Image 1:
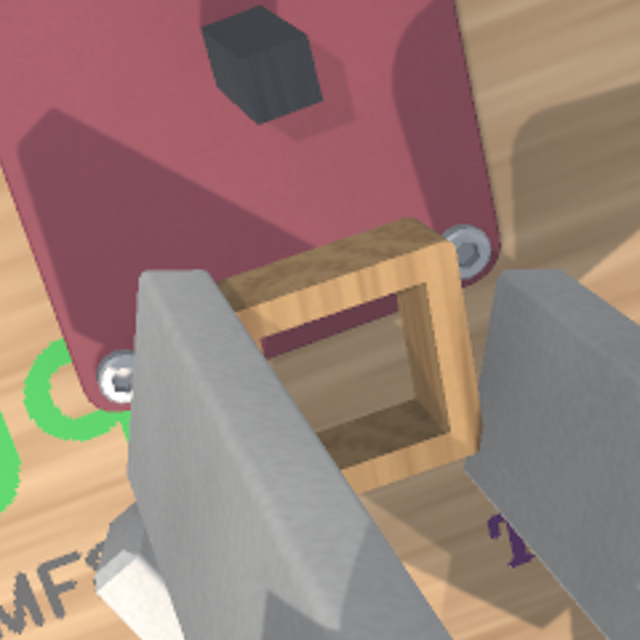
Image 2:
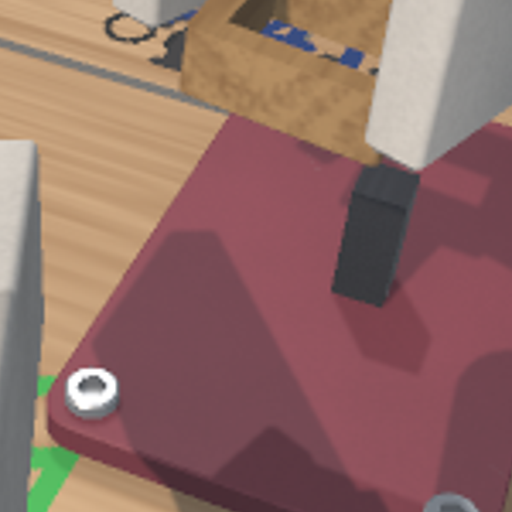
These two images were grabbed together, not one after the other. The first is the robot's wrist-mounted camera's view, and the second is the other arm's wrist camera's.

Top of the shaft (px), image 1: x=282, y=80
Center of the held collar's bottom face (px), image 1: x=326, y=354
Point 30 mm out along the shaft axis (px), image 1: x=380, y=156
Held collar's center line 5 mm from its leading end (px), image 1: x=345, y=374
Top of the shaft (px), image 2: x=387, y=183
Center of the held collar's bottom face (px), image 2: x=312, y=77
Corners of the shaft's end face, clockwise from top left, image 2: x=367, y=159, x=421, y=175, x=407, y=208, x=351, y=191
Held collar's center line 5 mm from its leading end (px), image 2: x=321, y=37
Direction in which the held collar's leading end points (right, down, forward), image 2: [-0.14, 0.71, 0.69]
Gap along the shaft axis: 25.4 mm
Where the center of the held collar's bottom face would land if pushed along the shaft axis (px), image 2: x=282, y=253
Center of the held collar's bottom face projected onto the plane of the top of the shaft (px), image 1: x=255, y=265

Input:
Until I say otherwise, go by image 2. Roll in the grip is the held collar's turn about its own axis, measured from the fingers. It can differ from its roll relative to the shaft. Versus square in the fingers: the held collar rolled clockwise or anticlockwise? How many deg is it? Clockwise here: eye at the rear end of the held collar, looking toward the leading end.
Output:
17.9° anticlockwise

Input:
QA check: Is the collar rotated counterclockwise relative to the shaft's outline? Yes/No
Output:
No

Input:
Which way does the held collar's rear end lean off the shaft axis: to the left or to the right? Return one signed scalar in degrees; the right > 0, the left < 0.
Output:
3.4

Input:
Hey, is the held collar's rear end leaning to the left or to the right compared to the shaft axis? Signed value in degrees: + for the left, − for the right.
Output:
-3.4

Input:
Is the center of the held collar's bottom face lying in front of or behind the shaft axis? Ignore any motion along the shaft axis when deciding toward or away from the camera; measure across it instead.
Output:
In front

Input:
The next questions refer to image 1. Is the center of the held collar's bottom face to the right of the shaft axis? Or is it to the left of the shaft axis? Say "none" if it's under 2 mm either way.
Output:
none

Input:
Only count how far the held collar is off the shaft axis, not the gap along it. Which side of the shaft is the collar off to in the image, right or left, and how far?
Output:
Left, 1.4 mm

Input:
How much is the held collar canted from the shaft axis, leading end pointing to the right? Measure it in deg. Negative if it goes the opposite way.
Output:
-3.0
